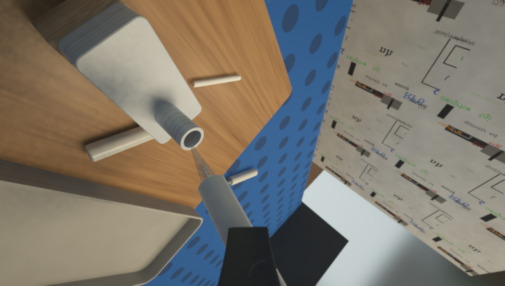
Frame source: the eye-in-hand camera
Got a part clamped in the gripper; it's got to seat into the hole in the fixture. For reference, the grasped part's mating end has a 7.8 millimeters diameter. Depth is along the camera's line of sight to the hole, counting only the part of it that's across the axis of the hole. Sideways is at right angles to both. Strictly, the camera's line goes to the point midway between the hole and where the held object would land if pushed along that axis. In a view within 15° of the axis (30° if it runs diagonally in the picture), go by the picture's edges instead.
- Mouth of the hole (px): (192, 139)
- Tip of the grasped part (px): (191, 145)
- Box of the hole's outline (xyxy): [183, 130, 201, 147]
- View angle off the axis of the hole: 51 degrees
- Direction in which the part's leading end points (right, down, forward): [-0.51, -0.72, 0.47]
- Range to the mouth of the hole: 13.0 cm
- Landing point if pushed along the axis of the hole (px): (182, 137)
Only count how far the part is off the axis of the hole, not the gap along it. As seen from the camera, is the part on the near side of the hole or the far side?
near
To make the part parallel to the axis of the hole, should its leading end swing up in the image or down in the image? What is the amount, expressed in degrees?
14 degrees down
